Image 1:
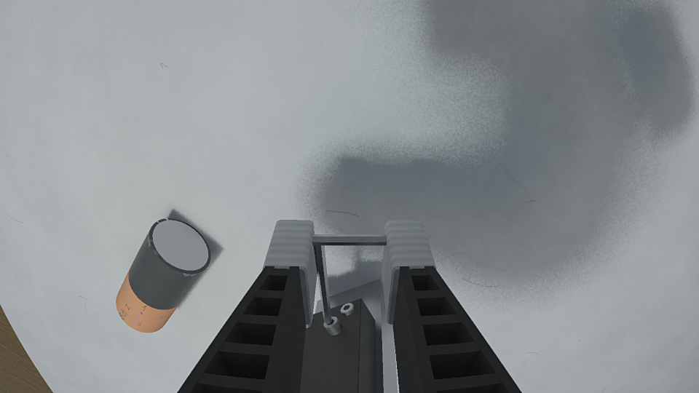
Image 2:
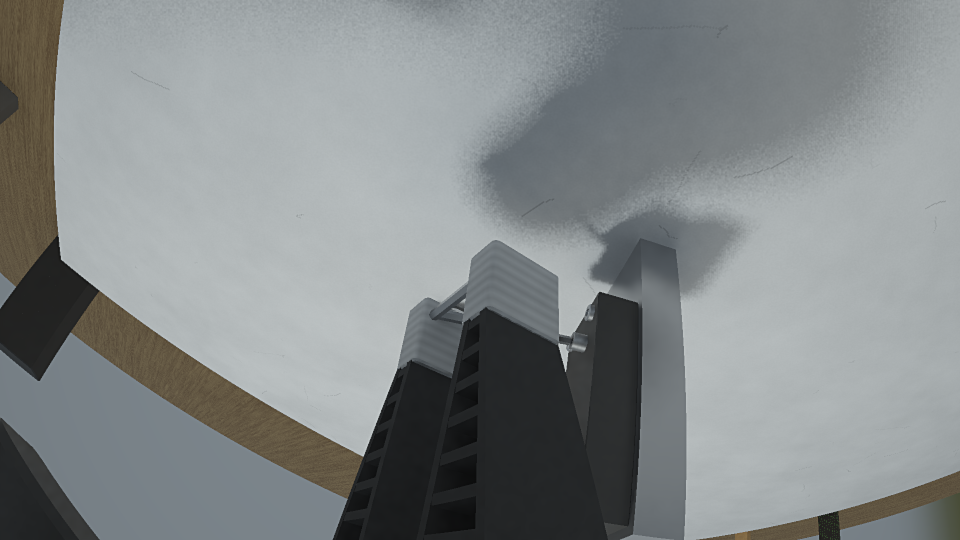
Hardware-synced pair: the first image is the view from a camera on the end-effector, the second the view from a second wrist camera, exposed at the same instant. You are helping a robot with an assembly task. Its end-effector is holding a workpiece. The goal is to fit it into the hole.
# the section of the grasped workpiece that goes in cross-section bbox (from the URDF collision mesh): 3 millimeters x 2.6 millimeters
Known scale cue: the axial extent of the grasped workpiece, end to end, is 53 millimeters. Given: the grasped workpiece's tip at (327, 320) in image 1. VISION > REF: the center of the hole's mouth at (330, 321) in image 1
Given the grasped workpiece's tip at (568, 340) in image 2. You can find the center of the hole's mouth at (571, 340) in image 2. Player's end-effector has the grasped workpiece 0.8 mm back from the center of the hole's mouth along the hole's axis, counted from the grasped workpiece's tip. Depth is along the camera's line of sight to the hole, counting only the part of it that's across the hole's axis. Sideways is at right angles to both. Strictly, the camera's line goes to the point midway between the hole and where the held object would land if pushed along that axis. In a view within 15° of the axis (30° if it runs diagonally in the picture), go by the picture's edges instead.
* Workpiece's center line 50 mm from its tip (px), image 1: (318, 243)
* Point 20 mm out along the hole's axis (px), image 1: (304, 284)
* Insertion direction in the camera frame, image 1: [0.44, 0.83, 0.34]
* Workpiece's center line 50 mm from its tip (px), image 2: (440, 314)
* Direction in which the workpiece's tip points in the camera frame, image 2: [0.79, 0.23, 0.56]
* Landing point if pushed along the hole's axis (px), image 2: (571, 341)
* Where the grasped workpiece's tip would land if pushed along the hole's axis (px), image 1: (328, 322)
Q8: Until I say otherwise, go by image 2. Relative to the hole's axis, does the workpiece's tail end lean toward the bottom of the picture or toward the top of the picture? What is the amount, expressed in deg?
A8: Down, 3 degrees
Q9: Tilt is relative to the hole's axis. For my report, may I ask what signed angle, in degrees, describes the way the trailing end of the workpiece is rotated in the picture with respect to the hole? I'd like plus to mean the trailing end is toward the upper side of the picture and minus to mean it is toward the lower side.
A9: -3°
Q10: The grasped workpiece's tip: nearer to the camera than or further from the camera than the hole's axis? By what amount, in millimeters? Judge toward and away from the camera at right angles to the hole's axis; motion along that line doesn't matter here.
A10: Further, 0.6 mm
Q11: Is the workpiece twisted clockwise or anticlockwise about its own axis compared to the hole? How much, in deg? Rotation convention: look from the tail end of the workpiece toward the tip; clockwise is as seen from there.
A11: Can't tell exactly from this view: somewhere between 28 degrees clockwise and 16 degrees anticlockwise. I'd look again from closer, or from another side.
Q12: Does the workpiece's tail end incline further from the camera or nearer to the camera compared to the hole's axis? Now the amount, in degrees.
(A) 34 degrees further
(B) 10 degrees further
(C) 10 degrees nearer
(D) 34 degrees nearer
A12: D
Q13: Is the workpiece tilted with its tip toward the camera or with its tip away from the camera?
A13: It's tilted 34° with its tip away from the camera.
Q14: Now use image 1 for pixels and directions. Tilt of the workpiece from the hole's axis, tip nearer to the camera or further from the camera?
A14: Further
